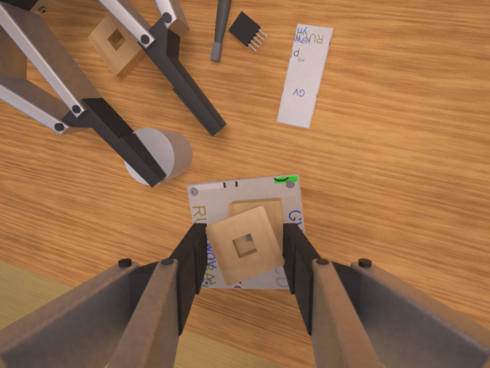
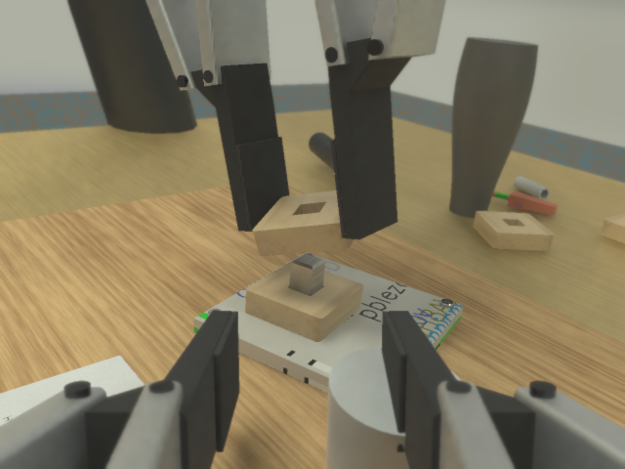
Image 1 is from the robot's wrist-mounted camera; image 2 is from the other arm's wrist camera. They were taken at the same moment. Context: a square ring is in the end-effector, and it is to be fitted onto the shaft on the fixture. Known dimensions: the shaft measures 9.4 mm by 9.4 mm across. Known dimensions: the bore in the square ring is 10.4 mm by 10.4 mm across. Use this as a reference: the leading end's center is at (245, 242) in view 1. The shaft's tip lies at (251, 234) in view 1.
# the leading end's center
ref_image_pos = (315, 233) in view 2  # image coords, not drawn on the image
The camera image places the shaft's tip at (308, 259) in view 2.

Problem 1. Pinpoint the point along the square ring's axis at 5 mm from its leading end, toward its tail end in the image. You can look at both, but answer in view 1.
(244, 244)

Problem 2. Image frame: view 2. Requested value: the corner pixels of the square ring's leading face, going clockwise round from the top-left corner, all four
(287, 219), (368, 211), (349, 249), (258, 256)

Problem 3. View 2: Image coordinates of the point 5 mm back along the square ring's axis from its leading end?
(312, 220)

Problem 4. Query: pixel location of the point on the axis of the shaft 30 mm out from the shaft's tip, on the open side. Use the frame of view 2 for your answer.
(316, 182)

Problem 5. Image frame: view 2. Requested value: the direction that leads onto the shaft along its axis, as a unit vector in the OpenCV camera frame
[-0.09, 0.92, 0.38]

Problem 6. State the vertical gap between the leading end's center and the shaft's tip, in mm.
11 mm

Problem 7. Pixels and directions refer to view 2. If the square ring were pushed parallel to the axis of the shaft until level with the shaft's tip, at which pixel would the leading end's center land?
(312, 259)

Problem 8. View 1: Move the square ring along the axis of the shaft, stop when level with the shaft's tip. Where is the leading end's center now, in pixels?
(249, 235)

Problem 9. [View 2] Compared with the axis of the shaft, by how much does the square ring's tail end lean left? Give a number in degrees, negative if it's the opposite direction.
17

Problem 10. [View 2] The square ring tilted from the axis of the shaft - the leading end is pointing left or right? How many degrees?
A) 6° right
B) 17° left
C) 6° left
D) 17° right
D

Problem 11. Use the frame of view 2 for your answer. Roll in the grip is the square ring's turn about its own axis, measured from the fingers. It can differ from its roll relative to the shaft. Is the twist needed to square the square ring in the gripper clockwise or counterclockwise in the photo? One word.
clockwise

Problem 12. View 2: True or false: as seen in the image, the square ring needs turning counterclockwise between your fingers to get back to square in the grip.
False

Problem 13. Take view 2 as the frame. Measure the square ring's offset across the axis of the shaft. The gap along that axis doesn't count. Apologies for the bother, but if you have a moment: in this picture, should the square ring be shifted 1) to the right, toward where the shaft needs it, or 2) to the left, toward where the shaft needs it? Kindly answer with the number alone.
2

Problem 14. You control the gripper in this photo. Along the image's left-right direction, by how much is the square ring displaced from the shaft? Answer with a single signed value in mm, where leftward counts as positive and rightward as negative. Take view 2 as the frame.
-2 mm

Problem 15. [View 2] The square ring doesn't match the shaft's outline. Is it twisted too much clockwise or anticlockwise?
anticlockwise

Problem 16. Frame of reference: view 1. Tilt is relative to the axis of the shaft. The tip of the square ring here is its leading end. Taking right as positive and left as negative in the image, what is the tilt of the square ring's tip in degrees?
-14°

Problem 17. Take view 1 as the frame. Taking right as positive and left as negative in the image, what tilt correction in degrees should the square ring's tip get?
14°
